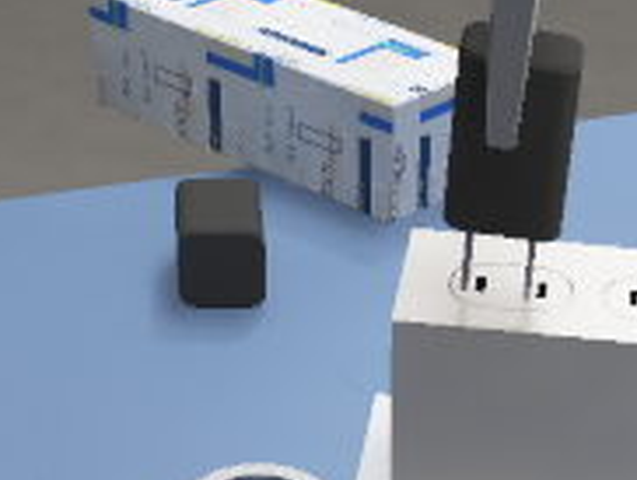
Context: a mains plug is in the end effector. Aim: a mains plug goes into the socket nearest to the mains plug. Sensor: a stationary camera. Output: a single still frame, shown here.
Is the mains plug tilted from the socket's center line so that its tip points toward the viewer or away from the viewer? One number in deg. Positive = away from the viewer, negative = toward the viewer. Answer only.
-4
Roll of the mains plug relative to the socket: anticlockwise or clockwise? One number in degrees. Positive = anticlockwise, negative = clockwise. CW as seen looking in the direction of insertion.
0
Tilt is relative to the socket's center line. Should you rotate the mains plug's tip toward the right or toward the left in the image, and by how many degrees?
Toward the right, 3°
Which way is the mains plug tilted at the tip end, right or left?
Left
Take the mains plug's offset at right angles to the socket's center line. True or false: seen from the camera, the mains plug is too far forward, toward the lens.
True
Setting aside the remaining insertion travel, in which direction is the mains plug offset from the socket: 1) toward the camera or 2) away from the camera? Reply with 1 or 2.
1
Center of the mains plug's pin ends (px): (495, 290)
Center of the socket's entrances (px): (511, 286)
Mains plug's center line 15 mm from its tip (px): (503, 218)
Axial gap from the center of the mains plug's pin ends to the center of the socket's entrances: 2 mm
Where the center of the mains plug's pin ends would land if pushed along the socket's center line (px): (495, 300)
